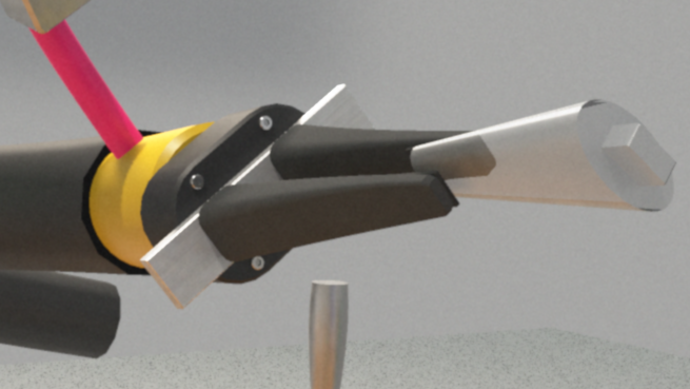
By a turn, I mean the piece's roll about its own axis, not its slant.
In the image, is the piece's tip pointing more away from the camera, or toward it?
Toward

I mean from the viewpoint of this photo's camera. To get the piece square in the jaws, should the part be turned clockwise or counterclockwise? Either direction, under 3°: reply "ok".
Clockwise

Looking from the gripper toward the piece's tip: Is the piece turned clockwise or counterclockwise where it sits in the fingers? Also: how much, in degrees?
14.7° clockwise

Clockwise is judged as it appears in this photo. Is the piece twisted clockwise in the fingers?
No
